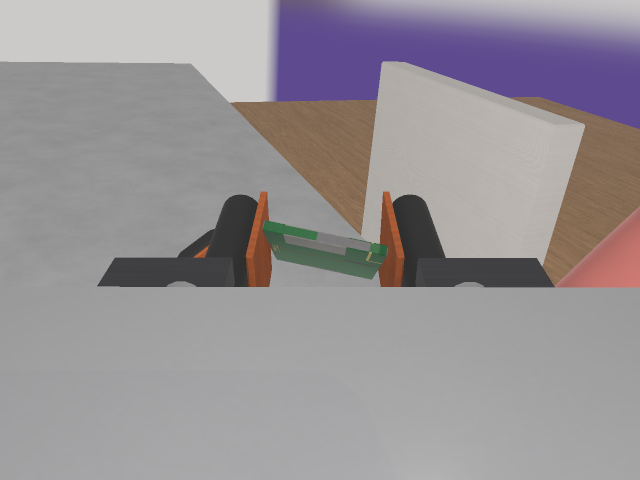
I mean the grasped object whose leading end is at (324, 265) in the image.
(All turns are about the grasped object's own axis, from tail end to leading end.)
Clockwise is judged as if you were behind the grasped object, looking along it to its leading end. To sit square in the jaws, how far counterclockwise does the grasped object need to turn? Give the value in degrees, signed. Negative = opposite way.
12
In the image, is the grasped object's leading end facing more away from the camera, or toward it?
away
